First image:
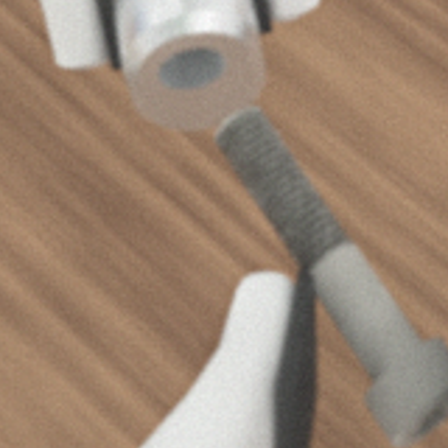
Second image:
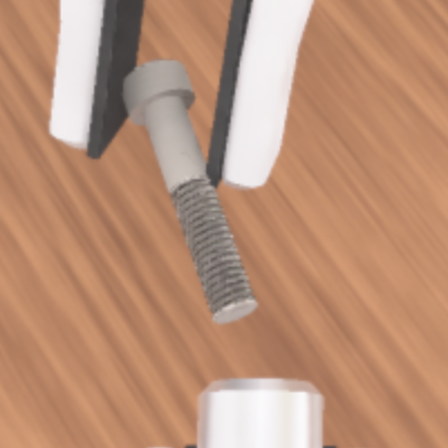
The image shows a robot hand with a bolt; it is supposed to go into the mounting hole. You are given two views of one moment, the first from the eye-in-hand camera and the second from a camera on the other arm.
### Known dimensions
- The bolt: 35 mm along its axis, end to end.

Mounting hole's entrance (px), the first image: (192, 69)
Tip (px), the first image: (237, 124)
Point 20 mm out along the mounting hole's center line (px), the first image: (222, 237)
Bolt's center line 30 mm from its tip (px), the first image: (404, 371)
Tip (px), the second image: (235, 313)
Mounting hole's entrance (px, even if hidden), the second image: (263, 383)
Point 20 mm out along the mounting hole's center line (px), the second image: (266, 218)
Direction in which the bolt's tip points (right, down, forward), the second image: [0.36, 0.79, -0.50]
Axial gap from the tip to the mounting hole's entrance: 8.2 mm
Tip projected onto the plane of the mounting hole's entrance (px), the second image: (233, 382)
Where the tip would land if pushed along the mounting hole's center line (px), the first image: (224, 59)

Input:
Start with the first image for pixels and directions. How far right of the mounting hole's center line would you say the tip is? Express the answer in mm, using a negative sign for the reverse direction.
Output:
3.6

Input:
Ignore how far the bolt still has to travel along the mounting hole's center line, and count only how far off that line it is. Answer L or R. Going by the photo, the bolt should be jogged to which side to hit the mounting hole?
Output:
L

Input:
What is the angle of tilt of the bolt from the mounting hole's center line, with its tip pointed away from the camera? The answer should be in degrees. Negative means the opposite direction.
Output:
-9

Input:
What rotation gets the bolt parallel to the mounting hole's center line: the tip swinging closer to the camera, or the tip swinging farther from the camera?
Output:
Farther

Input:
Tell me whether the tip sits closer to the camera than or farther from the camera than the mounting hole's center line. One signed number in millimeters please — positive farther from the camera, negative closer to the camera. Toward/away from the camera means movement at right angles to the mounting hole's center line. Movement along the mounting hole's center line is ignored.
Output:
-0.4

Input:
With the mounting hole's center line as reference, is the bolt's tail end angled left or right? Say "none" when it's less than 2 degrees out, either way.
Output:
Right

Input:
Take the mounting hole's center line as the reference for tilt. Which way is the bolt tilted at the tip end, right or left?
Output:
Left
